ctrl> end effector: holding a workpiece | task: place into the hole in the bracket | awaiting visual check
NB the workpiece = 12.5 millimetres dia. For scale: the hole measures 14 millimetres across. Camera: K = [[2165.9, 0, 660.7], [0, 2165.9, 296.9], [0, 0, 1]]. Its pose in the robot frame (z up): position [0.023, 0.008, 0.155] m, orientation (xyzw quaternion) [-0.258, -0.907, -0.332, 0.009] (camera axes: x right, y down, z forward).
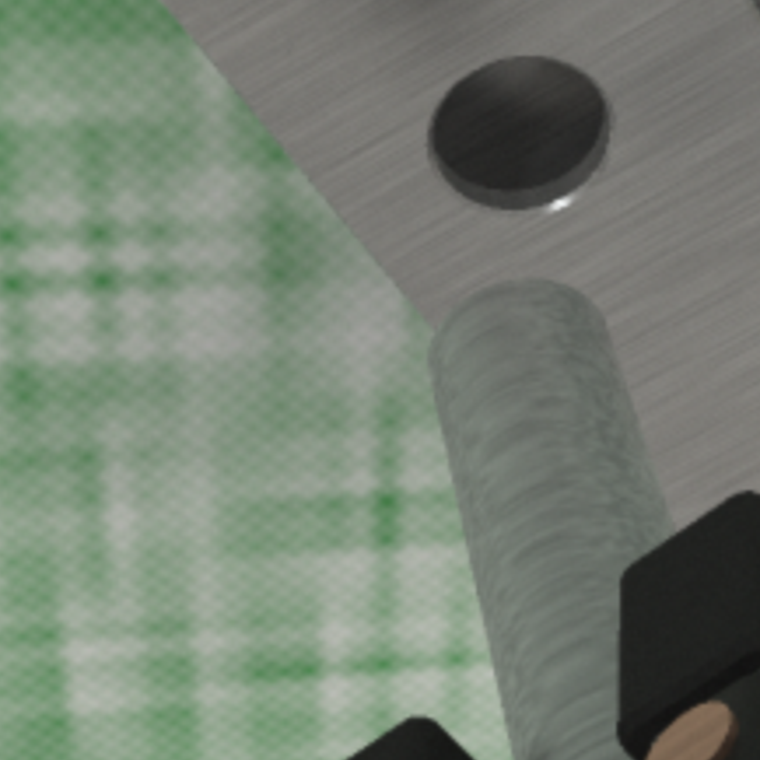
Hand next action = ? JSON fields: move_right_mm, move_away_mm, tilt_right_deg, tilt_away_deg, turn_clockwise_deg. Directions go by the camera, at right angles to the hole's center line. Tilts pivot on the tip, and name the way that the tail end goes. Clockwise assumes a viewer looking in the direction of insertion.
{"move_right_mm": 3.8, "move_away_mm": 0.7, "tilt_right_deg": -2, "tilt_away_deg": 1, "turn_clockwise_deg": 0}
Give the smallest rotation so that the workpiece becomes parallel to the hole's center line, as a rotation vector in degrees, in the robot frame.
[-1, 2, 0]
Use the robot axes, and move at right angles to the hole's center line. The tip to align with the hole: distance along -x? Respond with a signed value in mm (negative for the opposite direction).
3.3
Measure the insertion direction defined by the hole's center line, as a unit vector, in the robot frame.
[0.00, 0.00, -1.00]
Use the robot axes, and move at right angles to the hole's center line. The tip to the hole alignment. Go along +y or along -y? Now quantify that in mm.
+y, 1.9 mm
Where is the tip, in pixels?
[519, 354]
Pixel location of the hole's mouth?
[522, 138]
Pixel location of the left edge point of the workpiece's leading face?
[429, 377]
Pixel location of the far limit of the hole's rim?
[538, 210]
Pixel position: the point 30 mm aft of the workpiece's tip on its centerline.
[606, 668]
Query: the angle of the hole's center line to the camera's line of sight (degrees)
34°
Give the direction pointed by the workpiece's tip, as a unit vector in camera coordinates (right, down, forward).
[-0.22, -0.57, 0.79]
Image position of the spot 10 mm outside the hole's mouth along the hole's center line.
[541, 212]
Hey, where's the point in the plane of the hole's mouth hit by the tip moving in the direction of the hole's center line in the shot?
[472, 142]
